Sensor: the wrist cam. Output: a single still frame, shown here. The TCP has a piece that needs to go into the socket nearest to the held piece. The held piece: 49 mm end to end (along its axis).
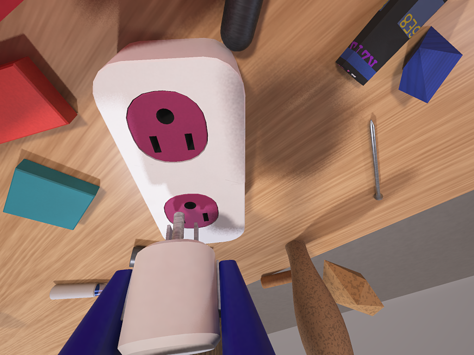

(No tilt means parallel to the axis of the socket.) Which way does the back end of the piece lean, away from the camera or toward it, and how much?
Away from the camera, 2.8 degrees.
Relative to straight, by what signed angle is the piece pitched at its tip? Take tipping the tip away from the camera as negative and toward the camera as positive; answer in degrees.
+2.8°
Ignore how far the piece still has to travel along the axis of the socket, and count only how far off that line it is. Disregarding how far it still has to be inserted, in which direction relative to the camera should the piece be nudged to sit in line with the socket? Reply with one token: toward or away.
away
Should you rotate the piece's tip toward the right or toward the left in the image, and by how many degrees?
Toward the right, 1.8°
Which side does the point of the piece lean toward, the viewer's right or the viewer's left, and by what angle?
The viewer's left, 1.8°
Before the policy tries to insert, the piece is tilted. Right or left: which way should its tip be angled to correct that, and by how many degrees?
Right, 1.8 degrees
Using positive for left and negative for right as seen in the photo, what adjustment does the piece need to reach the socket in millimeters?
-4.8 mm
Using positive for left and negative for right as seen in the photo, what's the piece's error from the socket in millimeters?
+4.8 mm
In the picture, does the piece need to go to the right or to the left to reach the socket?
It needs to go to the right.
